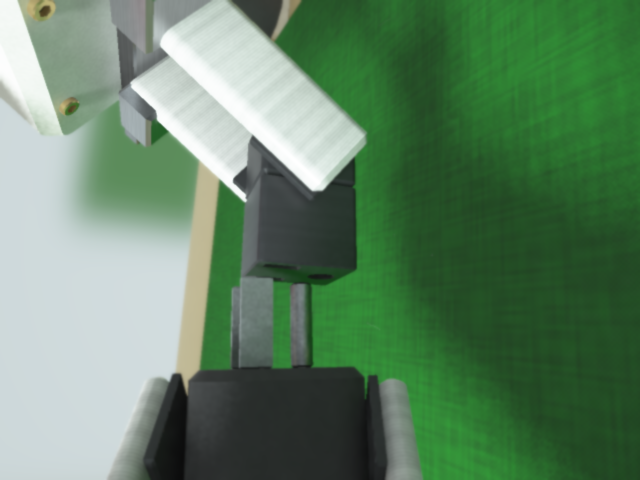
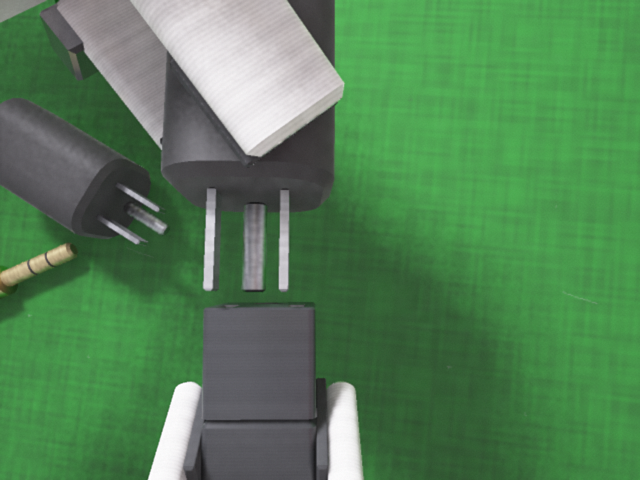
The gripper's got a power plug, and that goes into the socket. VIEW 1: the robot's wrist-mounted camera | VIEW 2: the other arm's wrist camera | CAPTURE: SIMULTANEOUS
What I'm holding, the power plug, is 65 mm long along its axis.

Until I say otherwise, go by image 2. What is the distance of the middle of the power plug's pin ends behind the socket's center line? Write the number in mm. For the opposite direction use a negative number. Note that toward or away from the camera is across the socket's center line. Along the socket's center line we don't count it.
-5

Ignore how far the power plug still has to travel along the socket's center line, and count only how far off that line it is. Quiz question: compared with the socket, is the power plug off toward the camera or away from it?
Toward it

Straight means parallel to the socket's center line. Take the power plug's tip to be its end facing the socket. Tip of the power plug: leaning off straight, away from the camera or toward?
Toward

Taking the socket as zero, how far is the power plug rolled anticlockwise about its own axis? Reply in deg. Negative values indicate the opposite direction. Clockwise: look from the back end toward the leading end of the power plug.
+2

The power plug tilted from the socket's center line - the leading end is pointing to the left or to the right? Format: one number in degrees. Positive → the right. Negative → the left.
-1

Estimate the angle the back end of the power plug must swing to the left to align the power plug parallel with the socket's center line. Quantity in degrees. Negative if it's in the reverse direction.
+1
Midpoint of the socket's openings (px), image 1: [296, 274]
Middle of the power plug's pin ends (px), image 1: [274, 282]
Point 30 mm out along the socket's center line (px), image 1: [293, 415]
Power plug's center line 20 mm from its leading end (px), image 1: [274, 378]
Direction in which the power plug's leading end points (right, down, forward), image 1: [-0.02, -0.97, 0.26]
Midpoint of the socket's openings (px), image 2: [265, 304]
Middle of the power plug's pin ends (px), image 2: [250, 291]
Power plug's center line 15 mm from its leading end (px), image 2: [252, 212]
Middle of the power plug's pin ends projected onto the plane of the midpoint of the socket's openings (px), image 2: [250, 306]
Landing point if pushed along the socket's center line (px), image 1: [275, 270]
